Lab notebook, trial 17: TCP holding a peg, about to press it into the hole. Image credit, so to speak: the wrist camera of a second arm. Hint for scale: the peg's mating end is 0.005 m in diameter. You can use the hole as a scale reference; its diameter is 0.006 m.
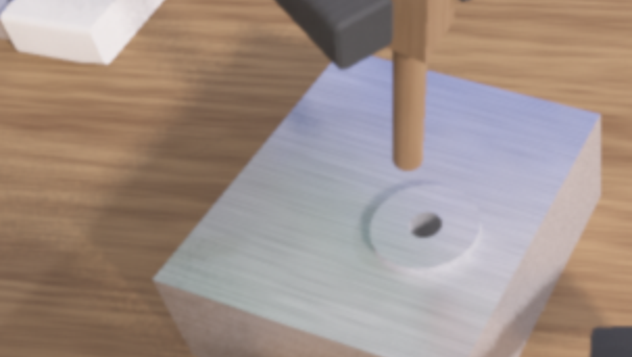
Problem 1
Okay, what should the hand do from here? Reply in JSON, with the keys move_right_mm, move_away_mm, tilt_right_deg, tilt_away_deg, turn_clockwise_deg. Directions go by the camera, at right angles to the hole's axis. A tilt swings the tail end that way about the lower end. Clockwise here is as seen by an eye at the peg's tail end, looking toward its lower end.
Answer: {"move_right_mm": 0.8, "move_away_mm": 0.3, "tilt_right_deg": -7, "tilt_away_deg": 12, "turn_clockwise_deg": 0}
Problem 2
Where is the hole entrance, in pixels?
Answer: (425, 224)
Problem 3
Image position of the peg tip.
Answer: (407, 159)
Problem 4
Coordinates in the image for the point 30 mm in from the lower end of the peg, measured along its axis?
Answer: (410, 38)
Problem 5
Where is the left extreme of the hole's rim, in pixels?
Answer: (408, 228)
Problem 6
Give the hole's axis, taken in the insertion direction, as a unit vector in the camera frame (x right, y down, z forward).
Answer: [0.02, 0.66, 0.75]
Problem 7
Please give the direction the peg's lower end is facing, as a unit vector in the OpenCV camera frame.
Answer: [-0.16, 0.51, 0.84]
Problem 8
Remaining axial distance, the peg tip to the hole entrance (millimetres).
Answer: 16.9 mm
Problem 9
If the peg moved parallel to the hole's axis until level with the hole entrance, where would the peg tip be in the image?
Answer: (421, 227)
